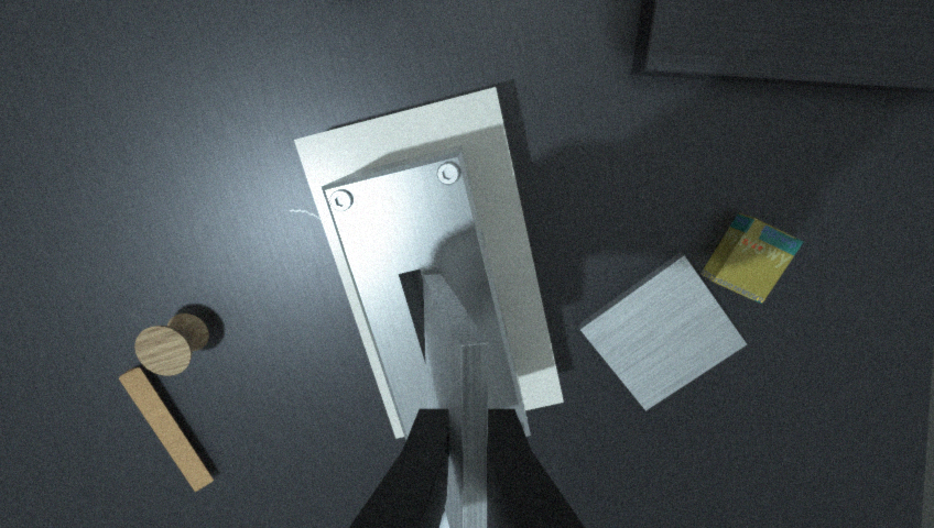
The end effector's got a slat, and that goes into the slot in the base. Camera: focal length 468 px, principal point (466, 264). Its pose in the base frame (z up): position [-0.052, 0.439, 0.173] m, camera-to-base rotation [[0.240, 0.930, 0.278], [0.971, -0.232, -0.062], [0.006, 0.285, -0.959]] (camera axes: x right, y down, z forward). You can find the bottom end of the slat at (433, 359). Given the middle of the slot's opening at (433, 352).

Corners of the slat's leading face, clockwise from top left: (422, 274), (440, 273), (443, 436), (427, 438)
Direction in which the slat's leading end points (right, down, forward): [-0.22, -0.22, 0.95]
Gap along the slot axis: 4.5 mm
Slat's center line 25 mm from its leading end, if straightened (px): (428, 402)
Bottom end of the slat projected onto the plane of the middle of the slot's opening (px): (434, 353)
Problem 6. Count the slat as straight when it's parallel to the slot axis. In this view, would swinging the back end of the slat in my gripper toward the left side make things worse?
No
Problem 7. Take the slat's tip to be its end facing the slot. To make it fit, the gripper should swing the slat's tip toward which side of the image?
Right
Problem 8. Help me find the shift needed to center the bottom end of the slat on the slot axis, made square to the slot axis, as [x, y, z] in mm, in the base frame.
[-0.3, -0.5, 0.0]
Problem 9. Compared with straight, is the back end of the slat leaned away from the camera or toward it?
Toward the camera
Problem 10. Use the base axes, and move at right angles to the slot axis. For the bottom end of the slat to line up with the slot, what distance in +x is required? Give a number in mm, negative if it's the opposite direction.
-0.3
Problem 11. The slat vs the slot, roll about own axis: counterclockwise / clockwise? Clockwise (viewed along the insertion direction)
Clockwise
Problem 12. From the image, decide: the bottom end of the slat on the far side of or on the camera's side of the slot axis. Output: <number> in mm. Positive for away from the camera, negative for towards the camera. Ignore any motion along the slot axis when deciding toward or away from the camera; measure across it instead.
0.1
